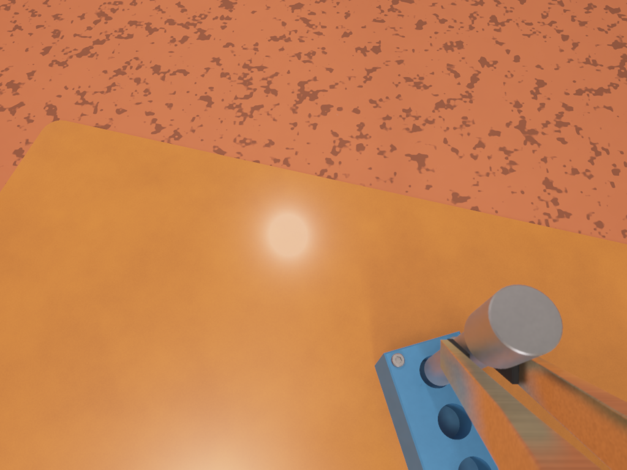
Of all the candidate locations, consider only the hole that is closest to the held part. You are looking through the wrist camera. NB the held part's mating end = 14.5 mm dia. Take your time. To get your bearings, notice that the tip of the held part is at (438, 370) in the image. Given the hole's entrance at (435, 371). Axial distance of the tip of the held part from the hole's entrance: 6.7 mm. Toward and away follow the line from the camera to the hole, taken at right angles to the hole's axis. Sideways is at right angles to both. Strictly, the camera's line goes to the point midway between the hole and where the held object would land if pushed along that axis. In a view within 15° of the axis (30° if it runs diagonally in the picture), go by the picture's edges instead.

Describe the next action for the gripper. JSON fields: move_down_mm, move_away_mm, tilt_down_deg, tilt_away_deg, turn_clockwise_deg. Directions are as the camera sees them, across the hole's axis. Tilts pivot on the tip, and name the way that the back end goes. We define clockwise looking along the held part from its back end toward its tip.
{"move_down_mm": -0.3, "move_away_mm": 0.5, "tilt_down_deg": 1, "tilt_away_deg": -2, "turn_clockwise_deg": 0}

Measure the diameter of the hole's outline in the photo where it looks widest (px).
35 px

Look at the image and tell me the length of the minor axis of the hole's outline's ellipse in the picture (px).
30 px

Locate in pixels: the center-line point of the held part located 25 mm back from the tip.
(453, 362)

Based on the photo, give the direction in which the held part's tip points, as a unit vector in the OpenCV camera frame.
[0.01, 0.44, 0.90]

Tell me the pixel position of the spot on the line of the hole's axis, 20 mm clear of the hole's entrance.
(445, 366)

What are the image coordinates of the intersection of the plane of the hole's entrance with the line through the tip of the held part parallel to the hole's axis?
(435, 372)

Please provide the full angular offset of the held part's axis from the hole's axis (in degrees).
2°

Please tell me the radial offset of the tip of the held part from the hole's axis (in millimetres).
0.6 mm
